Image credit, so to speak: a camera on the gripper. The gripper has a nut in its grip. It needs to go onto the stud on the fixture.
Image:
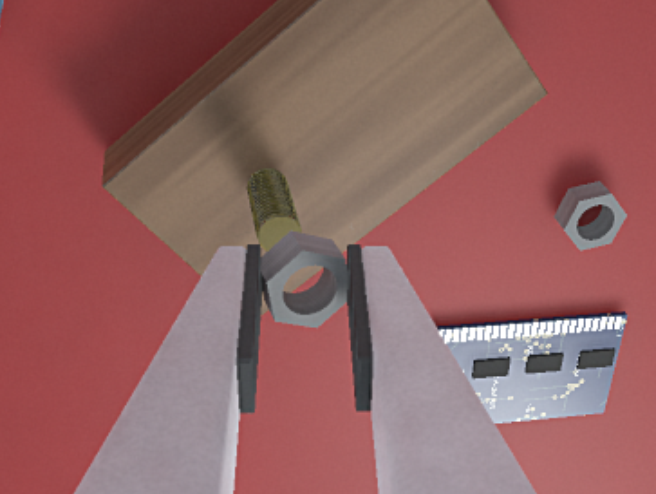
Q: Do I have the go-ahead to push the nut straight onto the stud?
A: Not yet. Tilt the nut's back end 9 deg to the left and 2 deg nearer to the camera, pivoting on its leading end. Move the nut 1.5 mm to the left and 0.6 mm further from the camera. Then push it straight on.
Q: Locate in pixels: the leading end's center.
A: [297, 269]
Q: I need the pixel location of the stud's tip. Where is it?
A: [279, 235]
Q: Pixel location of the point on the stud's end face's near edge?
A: [274, 216]
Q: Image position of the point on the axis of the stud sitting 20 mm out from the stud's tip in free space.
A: [295, 296]
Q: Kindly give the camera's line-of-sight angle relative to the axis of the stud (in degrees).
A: 29 deg
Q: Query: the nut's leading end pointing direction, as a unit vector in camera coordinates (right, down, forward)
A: [-0.34, -0.55, 0.76]
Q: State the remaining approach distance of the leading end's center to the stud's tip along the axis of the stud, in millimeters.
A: 13.2 mm
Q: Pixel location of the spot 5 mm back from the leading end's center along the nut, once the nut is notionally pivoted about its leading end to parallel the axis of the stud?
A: [301, 285]
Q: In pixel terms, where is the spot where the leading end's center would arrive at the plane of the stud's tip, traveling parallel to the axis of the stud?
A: [287, 230]
